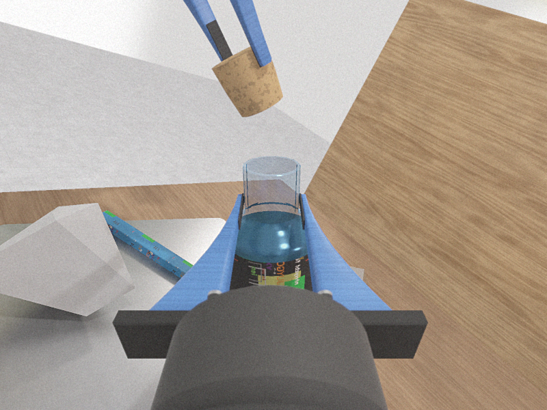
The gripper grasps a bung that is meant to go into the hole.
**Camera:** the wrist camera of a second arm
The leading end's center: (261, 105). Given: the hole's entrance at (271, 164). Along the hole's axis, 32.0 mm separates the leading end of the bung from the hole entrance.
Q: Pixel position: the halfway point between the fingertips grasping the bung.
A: (249, 69)

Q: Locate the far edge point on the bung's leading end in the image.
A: (261, 100)

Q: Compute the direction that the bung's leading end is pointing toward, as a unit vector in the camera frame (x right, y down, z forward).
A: [0.41, 0.77, 0.49]

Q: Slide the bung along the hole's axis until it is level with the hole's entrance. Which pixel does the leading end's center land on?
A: (262, 158)

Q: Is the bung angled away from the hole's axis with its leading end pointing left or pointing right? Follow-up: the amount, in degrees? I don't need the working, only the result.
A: 25° right

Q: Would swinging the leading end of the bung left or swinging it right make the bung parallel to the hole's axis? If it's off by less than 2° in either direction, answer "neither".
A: Left

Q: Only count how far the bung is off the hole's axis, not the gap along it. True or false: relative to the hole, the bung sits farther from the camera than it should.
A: True

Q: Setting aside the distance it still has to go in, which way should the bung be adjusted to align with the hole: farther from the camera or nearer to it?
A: Nearer

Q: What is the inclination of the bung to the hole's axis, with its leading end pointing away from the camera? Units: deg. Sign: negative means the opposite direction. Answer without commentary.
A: 5

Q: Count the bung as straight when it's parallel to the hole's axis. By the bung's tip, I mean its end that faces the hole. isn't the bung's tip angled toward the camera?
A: no
